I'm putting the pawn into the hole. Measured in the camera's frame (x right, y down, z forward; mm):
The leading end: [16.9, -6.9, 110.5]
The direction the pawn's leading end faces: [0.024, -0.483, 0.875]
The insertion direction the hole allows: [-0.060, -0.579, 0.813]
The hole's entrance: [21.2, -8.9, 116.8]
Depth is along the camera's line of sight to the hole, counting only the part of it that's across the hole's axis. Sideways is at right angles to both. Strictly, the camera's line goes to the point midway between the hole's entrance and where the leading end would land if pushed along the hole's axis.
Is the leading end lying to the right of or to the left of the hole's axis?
left
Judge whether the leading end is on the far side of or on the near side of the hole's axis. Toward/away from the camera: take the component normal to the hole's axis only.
near side
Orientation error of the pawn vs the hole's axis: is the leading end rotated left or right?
right
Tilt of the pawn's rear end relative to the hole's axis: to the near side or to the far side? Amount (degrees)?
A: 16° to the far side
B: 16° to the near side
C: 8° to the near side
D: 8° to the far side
C
